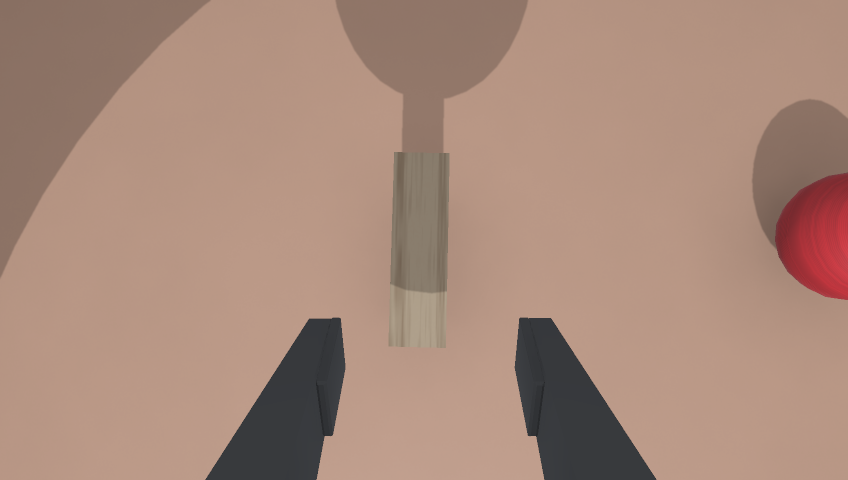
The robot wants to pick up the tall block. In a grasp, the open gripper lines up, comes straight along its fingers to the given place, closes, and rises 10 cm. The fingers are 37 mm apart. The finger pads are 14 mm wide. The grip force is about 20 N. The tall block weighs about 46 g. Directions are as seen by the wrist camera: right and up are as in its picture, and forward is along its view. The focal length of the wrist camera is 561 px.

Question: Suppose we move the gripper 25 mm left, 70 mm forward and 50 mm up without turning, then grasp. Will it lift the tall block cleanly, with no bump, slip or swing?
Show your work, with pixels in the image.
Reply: Open fingertips: (297, 157) and (407, 156)
Their height above the table: 59 mm
Way in: a finger hits the tall block at (409, 213).
Answer: No
